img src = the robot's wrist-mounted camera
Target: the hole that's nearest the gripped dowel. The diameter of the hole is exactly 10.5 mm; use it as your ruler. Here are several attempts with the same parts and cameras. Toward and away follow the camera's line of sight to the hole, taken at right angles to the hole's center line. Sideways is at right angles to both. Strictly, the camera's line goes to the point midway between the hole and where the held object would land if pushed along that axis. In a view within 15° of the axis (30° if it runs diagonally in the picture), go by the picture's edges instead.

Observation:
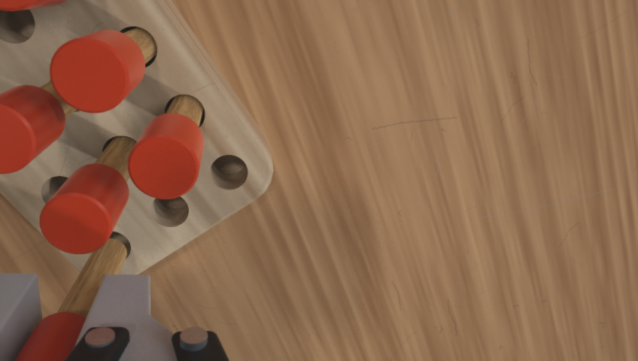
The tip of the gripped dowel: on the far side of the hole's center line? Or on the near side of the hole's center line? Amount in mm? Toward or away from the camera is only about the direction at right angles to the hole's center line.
1.5 mm to the near side
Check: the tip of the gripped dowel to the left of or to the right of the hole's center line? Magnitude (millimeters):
0.3 mm right
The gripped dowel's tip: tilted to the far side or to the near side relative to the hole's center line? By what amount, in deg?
2° to the far side
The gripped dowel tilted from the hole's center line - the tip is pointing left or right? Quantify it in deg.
1° right
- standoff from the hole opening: 4.4 mm

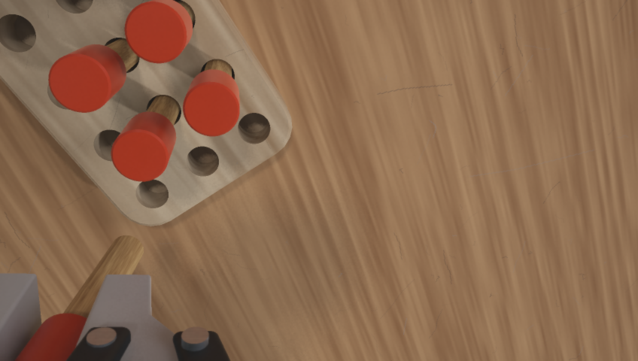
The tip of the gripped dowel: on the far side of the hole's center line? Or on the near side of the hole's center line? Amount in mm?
4.1 mm to the far side
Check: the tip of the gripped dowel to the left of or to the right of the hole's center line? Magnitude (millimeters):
0.7 mm left
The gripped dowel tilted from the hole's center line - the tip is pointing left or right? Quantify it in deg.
6° right
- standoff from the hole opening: 30.1 mm

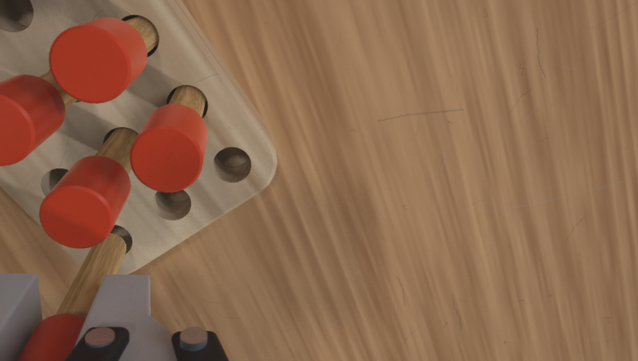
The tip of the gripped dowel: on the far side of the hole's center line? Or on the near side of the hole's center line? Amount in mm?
0.0 mm
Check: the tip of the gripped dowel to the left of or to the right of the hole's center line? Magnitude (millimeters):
0.0 mm
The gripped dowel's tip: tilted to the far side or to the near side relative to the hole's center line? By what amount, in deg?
0°
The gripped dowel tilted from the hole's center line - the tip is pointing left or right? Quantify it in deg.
0°
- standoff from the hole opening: 2.7 mm

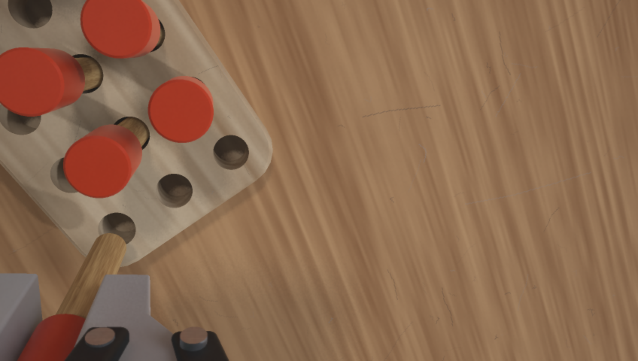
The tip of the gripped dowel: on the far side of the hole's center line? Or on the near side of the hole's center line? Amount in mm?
1.3 mm to the far side
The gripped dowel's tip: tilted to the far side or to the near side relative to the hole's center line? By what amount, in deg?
8° to the near side
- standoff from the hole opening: 9.5 mm

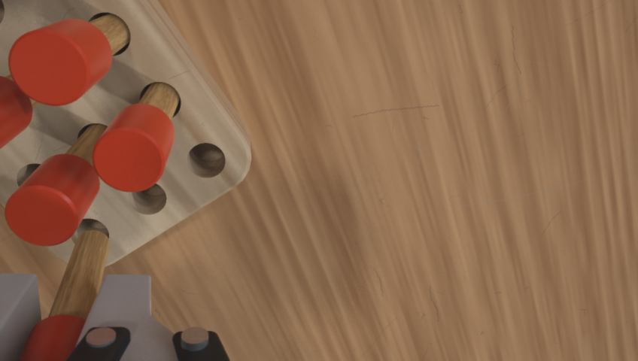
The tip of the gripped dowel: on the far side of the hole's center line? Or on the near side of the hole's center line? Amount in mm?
2.4 mm to the near side
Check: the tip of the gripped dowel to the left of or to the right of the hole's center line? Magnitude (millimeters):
1.9 mm right
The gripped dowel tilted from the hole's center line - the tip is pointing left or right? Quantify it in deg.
5° left
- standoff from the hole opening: 6.8 mm

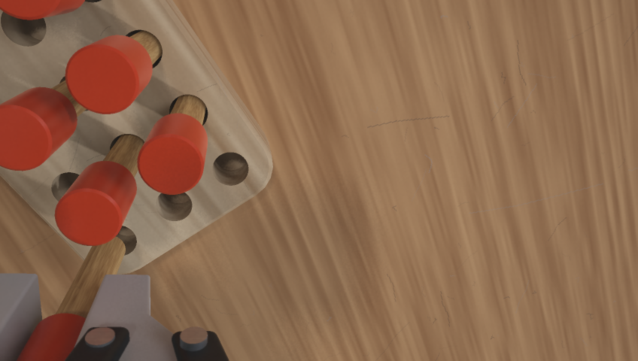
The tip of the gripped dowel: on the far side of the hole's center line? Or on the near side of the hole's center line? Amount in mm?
3.4 mm to the near side
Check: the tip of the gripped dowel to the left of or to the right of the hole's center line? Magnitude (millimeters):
1.4 mm left
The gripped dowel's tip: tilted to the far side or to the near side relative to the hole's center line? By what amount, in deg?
1° to the far side
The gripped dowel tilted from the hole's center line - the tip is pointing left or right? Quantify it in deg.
0°
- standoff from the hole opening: 11.1 mm

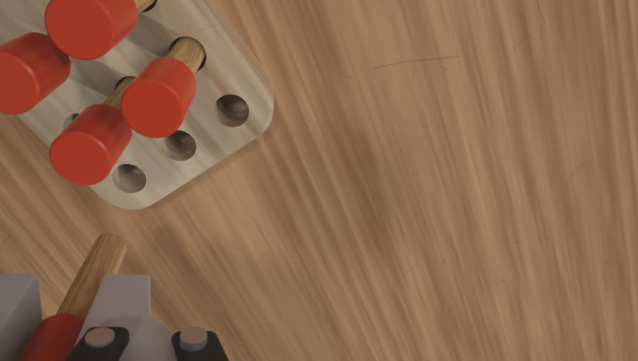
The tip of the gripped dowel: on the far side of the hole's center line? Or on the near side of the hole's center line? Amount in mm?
5.4 mm to the far side
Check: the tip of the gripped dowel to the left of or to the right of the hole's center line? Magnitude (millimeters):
4.4 mm right
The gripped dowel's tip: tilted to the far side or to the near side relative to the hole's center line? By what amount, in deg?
8° to the far side
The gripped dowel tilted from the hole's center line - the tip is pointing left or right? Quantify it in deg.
1° left
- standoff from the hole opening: 26.5 mm

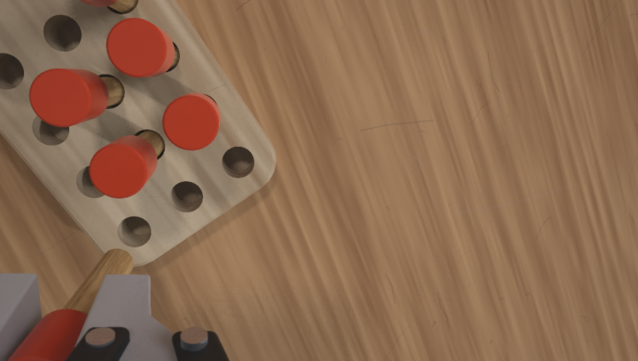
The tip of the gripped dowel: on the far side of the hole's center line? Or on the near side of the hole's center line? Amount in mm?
1.3 mm to the far side
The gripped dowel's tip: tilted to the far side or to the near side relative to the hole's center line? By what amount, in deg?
3° to the near side
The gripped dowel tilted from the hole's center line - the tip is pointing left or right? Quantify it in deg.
1° right
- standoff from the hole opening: 23.7 mm
